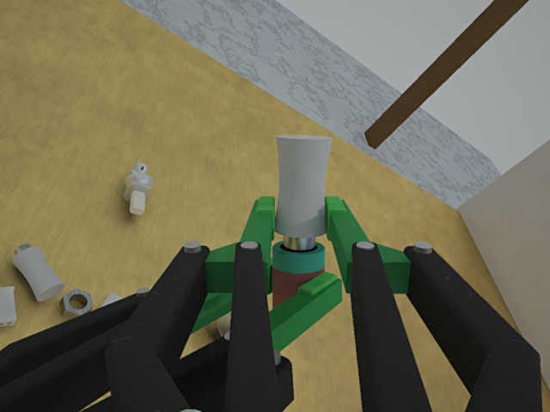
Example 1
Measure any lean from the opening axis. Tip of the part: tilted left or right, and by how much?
Left by 2.0°
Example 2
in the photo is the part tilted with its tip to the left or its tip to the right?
left
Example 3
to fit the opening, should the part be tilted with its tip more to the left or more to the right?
right
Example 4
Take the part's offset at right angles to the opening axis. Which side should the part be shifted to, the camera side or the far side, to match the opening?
The far side, 3.1 mm.
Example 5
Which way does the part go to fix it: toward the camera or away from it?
Away from the camera, 3.1 mm.
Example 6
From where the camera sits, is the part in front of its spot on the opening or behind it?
in front
